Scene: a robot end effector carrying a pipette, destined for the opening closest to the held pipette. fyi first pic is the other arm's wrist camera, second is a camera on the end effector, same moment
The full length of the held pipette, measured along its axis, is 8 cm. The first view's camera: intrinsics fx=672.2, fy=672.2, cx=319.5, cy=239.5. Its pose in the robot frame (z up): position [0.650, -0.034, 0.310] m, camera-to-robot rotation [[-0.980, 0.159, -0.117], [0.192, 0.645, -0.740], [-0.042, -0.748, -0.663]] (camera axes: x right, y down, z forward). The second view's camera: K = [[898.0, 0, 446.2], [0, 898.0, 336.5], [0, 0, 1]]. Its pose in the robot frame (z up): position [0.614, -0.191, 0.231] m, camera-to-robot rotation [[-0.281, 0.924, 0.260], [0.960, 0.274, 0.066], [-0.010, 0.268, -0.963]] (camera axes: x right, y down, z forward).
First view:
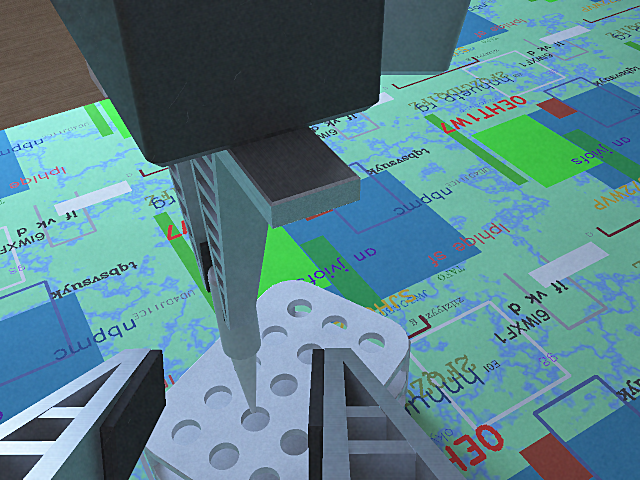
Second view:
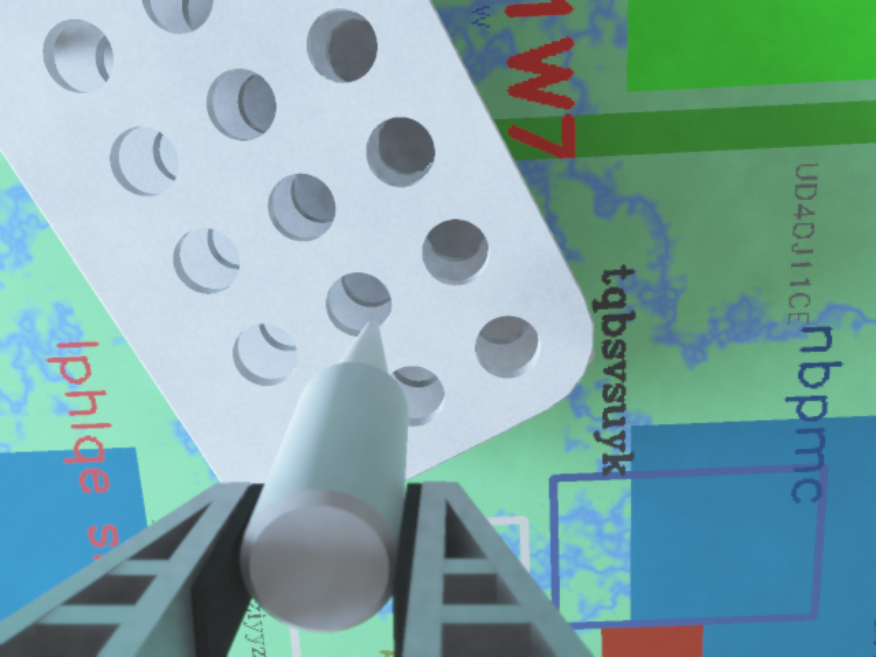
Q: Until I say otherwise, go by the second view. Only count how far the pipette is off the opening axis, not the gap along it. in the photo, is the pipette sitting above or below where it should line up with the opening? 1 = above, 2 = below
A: 2
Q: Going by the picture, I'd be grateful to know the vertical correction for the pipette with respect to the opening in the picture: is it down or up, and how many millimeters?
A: Up, 1 mm
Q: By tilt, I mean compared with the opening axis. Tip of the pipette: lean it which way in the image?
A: Right
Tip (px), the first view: x=253, y=411
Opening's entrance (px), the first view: x=255, y=418
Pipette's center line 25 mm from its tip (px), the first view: x=246, y=373
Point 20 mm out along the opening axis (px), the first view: x=249, y=389
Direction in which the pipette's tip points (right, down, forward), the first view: [0.03, 0.73, 0.68]
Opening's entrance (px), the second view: x=358, y=304
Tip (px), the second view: x=372, y=326
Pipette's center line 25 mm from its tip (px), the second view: x=363, y=370
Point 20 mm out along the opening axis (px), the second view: x=345, y=333
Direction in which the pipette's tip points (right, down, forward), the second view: [-0.02, -0.27, 0.96]
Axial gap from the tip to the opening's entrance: 11 mm
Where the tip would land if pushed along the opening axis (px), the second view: x=378, y=310
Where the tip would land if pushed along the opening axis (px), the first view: x=256, y=426
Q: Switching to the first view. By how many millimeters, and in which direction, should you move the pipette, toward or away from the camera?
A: 4 mm away from the camera
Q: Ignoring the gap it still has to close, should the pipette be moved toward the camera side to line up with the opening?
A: No
